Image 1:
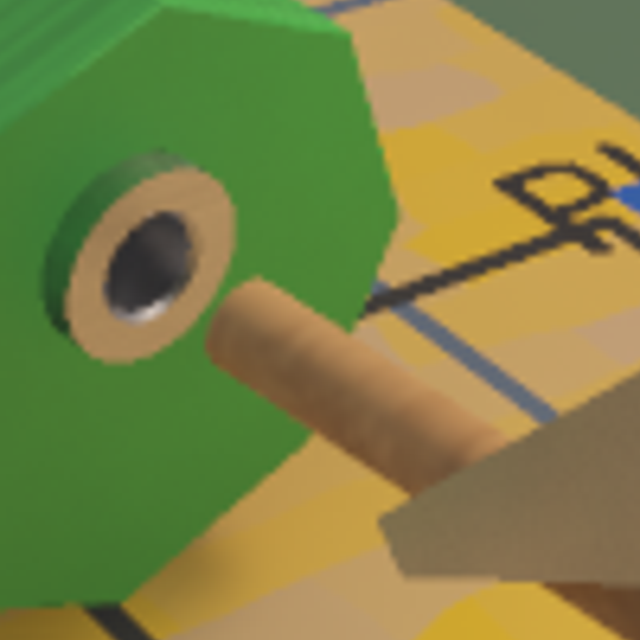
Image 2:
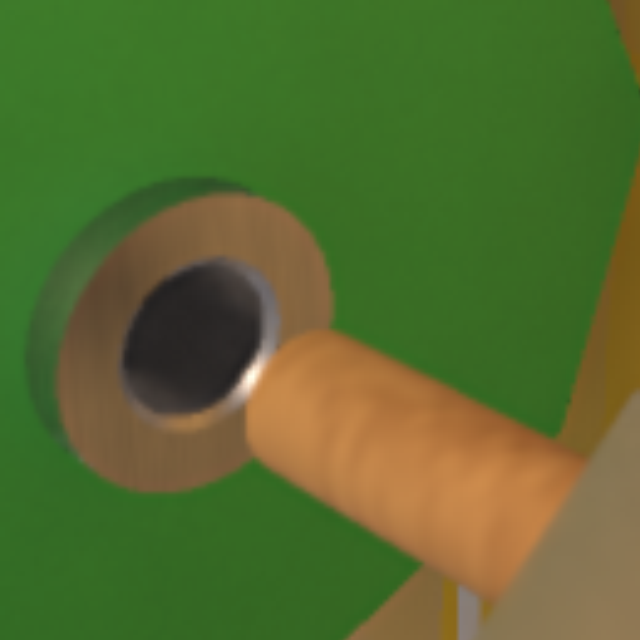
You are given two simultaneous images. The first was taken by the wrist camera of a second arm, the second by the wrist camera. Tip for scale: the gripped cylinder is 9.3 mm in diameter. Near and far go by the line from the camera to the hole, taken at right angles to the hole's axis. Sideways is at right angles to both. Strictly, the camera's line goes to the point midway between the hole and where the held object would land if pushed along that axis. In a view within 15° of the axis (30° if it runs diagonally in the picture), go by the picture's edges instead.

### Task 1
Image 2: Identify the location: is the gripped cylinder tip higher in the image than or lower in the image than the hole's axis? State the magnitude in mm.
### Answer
Higher, 0.5 mm
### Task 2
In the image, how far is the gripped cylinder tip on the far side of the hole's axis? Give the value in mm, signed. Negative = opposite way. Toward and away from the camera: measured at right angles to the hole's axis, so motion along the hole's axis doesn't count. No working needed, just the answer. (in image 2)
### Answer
-0.5
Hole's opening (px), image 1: (152, 266)
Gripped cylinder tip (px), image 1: (242, 323)
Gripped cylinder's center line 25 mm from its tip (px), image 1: (431, 448)
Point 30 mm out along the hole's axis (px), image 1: (361, 414)
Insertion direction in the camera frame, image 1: [-0.66, -0.41, 0.63]
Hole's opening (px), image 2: (201, 344)
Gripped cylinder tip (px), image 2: (309, 402)
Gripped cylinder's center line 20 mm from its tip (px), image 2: (515, 517)
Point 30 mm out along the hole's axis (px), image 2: (488, 522)
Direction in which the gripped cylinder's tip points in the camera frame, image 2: [-0.70, -0.20, 0.69]
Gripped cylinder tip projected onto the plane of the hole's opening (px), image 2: (200, 335)
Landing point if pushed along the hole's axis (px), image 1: (158, 264)
